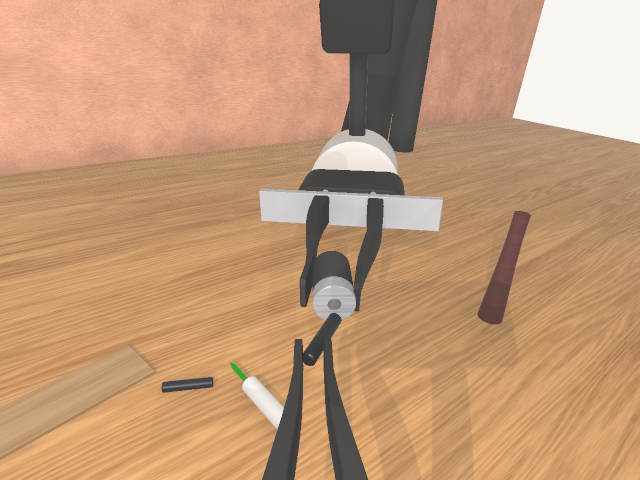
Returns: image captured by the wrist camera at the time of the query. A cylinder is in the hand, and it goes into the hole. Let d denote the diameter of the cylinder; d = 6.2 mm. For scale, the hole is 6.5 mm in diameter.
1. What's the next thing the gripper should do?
Tilt the cylinder's tail end 25.0° right and 3.1° away from the camera, pivoting on its tip. Then slide it straight in.

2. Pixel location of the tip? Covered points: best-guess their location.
(335, 318)

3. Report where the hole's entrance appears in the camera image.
(334, 304)

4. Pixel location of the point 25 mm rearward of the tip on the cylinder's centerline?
(312, 353)

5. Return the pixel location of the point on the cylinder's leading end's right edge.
(341, 319)

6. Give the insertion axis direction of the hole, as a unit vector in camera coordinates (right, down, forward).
[-0.02, -0.45, 0.89]

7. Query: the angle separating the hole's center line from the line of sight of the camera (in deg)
35.9°

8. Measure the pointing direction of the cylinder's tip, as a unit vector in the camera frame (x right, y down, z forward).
[0.40, -0.40, 0.82]

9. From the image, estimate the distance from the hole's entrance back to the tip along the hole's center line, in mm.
10.2 mm

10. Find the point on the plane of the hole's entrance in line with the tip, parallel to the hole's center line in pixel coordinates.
(334, 304)

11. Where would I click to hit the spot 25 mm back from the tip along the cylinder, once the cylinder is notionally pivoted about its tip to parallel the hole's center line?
(339, 357)
